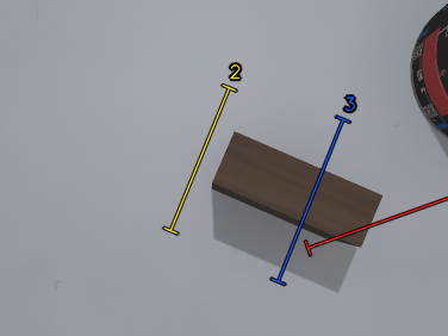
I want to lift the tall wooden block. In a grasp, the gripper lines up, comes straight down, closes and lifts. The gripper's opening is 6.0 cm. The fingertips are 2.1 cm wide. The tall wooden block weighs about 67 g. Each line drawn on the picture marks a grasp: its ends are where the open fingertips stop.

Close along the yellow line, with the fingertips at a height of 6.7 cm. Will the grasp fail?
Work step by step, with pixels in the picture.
Open fingertips: (170, 230) and (229, 87)
Way in: clear.
The fingers overlap it by 3.3 cm from their tips.
Width at the pads: 1.8 cm
Once gripped, the pads press on it head-on.
Weight: about 67 g
Center of mass: (285, 191), 2.8 cm horizontally from the middle of where it's gripped
The pads can hold that.
Answer: No
